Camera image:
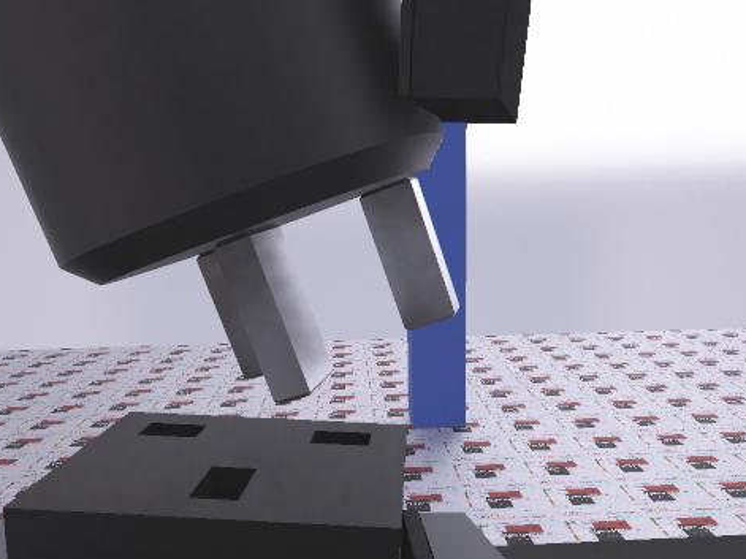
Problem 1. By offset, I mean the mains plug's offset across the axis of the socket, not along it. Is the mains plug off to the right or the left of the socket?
It's off to the right.
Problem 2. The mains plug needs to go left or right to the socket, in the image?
Left
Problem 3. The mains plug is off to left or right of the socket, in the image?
Right
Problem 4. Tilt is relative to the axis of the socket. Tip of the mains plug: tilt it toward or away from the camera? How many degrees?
Away, 4°
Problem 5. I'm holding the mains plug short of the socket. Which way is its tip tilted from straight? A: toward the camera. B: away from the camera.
A
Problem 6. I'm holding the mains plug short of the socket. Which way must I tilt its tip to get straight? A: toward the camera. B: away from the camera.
B
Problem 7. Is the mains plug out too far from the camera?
No
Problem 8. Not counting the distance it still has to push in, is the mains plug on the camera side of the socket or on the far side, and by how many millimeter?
On the camera side, 3.0 mm.
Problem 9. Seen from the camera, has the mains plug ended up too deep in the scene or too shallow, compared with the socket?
Too shallow
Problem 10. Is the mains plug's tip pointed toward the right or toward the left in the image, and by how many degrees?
Toward the right, 21°
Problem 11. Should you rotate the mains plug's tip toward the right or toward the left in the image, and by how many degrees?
Toward the left, 21°
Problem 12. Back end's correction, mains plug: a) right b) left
a
